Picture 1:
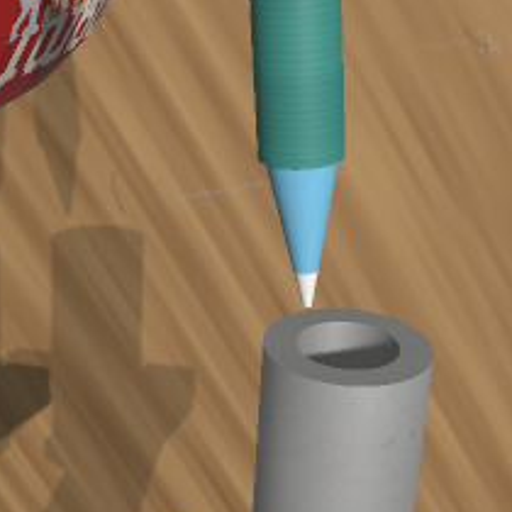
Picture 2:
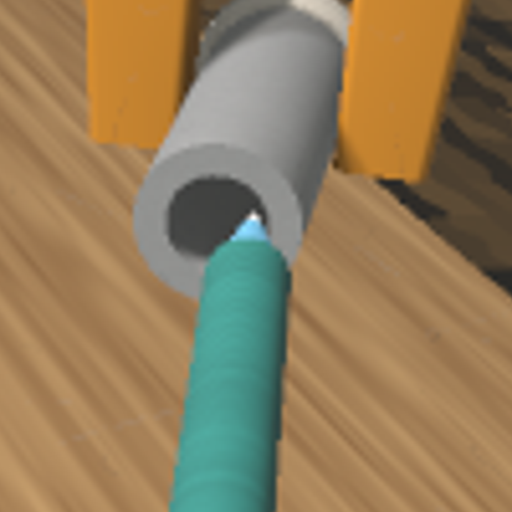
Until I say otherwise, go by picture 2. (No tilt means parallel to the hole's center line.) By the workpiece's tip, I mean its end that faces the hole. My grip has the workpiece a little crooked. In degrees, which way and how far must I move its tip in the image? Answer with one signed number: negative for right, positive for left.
-6°
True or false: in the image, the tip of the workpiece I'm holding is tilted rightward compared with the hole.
False
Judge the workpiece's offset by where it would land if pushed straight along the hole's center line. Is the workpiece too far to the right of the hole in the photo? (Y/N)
Y
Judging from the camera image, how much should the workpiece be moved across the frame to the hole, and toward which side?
2.8 mm toward the left
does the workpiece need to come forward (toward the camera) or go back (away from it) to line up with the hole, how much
back, 4.1 mm
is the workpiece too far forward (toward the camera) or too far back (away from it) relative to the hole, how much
too far forward, 4.1 mm
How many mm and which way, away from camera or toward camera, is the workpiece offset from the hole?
4.1 mm toward the camera.
